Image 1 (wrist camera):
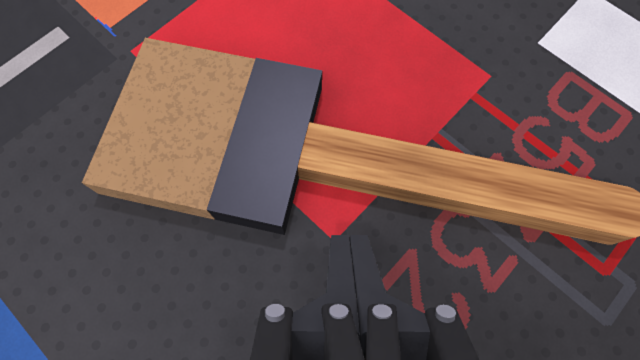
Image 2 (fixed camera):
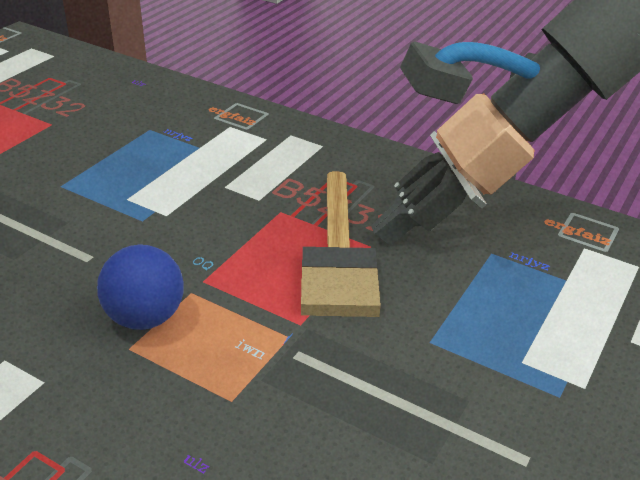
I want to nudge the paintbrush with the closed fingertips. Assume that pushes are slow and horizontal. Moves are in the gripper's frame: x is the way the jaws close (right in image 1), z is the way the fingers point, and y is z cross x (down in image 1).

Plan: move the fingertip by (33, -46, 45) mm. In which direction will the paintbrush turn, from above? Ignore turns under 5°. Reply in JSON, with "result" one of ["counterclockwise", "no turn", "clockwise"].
{"result": "counterclockwise"}
